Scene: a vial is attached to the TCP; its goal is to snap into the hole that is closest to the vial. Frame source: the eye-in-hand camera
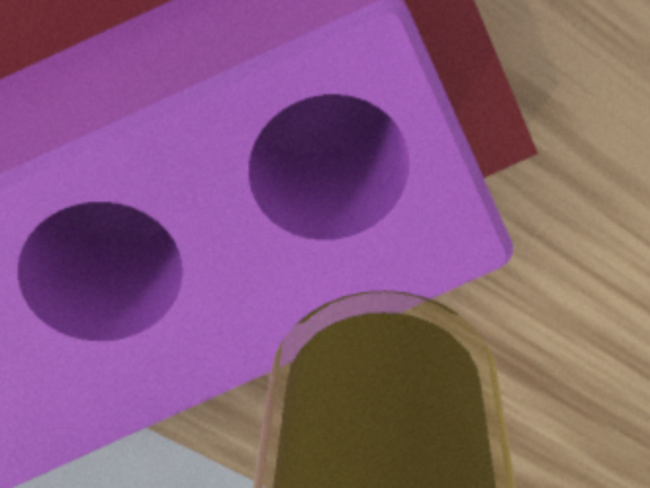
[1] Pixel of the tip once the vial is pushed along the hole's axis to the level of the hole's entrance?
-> (332, 143)
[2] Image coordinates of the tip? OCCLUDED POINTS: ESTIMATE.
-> (383, 377)
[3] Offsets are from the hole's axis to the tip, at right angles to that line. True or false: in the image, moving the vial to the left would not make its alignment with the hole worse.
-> True
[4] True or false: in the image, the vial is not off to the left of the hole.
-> True
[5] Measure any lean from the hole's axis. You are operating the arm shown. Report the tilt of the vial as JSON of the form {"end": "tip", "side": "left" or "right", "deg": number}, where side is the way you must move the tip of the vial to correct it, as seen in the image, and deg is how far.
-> {"end": "tip", "side": "left", "deg": 8.4}
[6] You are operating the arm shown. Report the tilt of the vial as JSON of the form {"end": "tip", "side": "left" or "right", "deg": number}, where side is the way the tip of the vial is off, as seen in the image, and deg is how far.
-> {"end": "tip", "side": "right", "deg": 8.4}
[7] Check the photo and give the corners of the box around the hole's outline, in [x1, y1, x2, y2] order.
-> [248, 94, 409, 239]
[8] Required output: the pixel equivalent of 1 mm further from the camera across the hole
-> 7.3
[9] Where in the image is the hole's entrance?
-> (329, 169)
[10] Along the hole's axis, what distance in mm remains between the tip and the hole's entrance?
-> 42.9 mm
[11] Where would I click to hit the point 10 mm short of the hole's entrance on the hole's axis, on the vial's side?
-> (338, 209)
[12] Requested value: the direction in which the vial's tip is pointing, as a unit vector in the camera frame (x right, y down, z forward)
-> [0.02, -0.35, 0.94]
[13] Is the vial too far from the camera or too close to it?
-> Too close to the camera, by 3.3 mm.
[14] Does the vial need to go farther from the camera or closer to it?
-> Farther from the camera, by 3.3 mm.
